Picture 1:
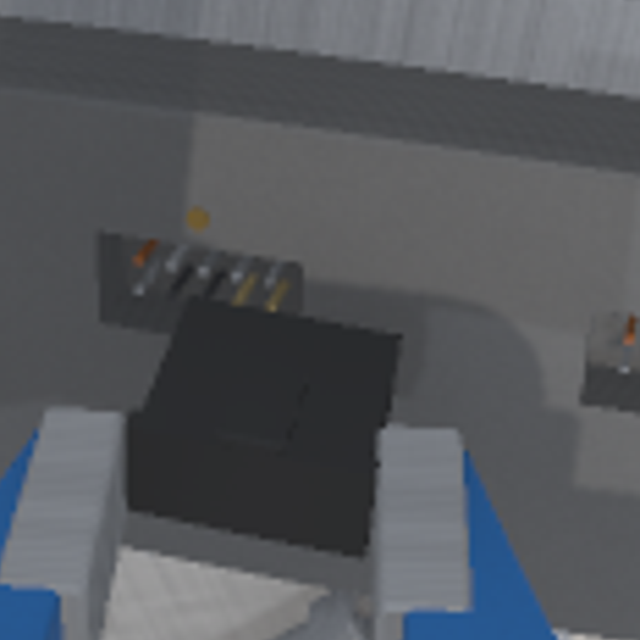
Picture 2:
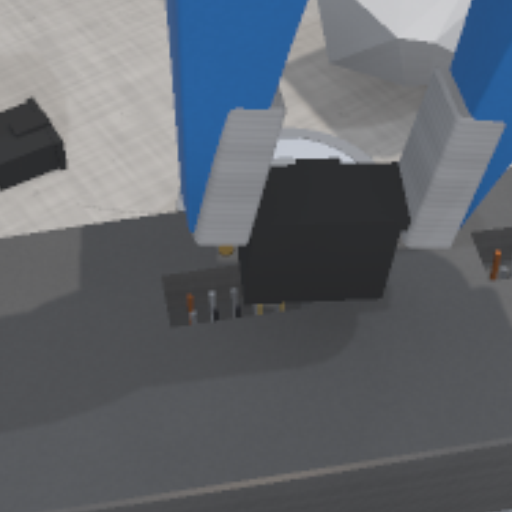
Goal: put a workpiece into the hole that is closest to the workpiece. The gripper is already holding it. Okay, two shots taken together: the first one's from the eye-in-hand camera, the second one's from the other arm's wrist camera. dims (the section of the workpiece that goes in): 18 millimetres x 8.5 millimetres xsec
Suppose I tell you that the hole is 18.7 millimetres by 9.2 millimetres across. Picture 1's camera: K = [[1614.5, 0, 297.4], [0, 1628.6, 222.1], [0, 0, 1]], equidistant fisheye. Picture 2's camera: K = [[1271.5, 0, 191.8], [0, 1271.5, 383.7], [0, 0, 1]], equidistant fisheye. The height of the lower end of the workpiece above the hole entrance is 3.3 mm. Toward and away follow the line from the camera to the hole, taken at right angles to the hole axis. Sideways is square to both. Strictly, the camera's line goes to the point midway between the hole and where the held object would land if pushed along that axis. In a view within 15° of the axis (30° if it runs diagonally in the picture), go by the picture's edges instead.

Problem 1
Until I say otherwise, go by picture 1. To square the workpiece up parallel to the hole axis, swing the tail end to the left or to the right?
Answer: left
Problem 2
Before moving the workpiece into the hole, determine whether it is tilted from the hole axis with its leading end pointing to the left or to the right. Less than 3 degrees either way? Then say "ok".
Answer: left
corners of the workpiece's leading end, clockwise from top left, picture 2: (237, 252), (371, 246), (381, 300), (243, 306)
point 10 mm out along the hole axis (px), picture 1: (160, 351)
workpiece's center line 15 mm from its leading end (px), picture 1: (252, 472)
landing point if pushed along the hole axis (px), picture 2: (308, 292)
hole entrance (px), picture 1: (198, 294)
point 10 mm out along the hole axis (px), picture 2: (233, 239)
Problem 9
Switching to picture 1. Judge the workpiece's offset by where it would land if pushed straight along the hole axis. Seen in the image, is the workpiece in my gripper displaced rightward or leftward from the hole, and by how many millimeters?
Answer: Rightward, 9.5 mm
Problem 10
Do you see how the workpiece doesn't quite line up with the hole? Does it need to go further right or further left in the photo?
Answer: It needs to go further left.
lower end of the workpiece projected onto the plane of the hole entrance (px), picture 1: (302, 333)
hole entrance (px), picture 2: (235, 291)
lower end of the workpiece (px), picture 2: (309, 275)
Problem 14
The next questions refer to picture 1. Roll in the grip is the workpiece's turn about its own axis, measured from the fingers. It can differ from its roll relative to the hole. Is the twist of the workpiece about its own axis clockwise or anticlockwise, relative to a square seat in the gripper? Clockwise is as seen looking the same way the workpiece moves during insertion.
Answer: clockwise
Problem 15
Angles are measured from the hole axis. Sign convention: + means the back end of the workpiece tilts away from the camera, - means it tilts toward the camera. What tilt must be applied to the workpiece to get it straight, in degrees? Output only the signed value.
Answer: -6
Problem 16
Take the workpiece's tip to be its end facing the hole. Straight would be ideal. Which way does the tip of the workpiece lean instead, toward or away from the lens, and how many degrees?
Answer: Toward the lens, 6°
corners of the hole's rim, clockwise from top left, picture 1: (96, 231), (304, 264), (300, 358), (99, 323)
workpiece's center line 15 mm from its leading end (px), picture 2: (322, 205)
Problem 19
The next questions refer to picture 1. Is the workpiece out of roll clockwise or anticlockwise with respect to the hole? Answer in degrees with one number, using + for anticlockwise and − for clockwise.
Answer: -4
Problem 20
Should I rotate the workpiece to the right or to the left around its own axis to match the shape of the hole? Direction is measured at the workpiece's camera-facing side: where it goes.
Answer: left
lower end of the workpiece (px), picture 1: (292, 352)
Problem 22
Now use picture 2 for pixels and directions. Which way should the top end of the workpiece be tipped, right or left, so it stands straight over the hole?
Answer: It should be tipped left.
